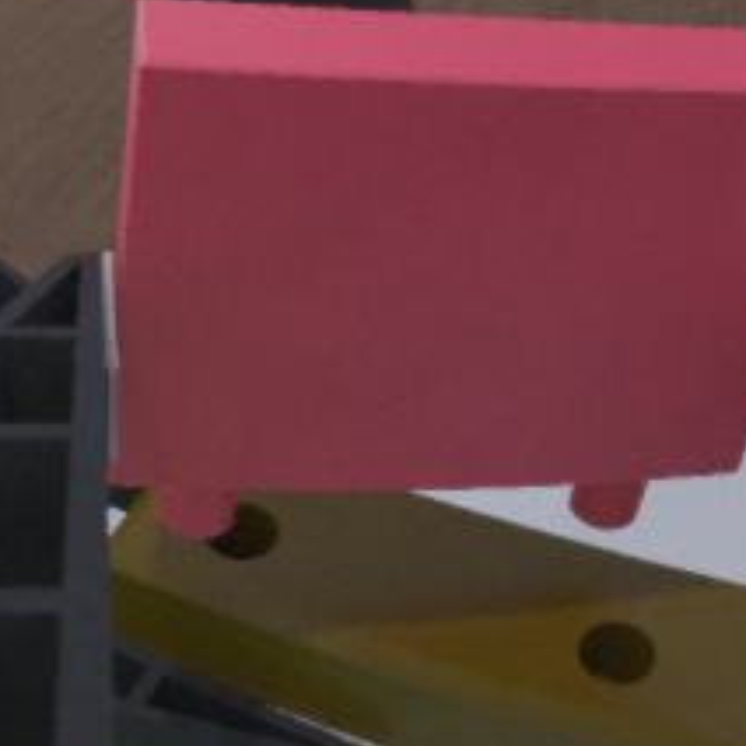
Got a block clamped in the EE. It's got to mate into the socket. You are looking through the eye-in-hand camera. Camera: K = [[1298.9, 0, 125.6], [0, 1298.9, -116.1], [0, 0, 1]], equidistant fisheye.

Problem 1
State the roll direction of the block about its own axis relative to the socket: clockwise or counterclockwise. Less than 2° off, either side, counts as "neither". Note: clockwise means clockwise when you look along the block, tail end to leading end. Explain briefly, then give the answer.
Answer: Across its leading end, its midline runs from (157, 516) to (632, 508)
Matched to the socket, that would run from (184, 441) to (642, 588)
So it's rolled about 29° counterclockwise
Answer: counterclockwise

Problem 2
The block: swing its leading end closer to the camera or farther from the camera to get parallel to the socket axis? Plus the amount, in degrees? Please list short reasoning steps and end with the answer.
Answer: If it were straight, the block would be seen about 41° from end-on
It's seen about 50° from end-on
Its tail end leans 50 - 41 = 9° farther from the camera, so its leading end points closer to the camera
Answer: farther, 9°

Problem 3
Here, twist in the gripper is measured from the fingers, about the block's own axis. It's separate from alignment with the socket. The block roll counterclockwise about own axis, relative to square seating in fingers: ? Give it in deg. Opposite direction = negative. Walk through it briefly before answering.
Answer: Across its leading end, its midline runs from (157, 516) to (632, 508)
Square in the fingers, that would run from (157, 518) to (631, 506)
So it's rolled about 1° clockwise
Answer: -1
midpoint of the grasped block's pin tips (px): (406, 518)
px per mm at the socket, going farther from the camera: 6.8
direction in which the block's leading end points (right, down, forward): [-0.07, 0.97, 0.25]
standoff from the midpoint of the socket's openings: 10.9 mm
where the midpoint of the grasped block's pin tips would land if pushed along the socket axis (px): (392, 579)
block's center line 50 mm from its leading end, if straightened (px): (479, 132)
